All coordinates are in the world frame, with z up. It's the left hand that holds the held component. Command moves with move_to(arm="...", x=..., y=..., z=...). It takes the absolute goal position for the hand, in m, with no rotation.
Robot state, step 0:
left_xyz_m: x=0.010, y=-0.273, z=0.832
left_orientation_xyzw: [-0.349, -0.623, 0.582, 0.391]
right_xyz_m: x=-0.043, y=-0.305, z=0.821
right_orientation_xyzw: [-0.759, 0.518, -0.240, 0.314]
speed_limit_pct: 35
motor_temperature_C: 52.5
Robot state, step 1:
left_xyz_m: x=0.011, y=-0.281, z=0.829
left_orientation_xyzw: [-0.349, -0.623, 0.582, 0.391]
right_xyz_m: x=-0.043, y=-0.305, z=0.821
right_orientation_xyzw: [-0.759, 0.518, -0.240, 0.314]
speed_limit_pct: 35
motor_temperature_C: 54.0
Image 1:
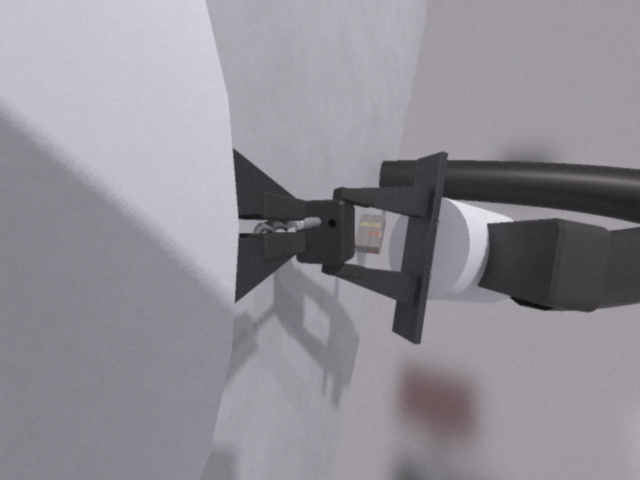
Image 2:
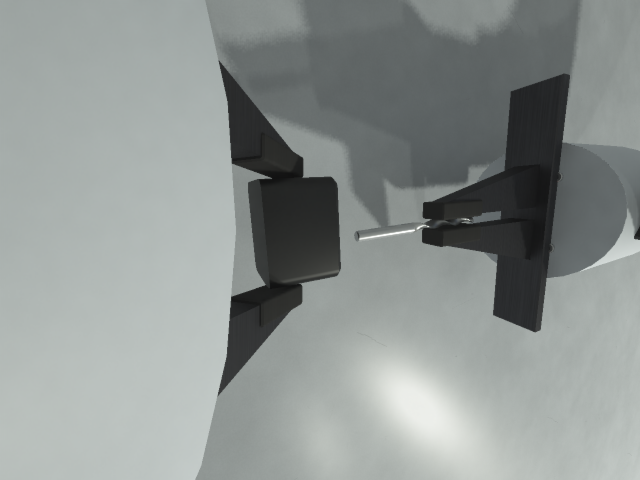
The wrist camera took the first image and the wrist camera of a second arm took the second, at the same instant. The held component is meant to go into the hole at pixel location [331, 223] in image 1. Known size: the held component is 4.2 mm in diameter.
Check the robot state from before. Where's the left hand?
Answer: x=0.011, y=-0.281, z=0.829
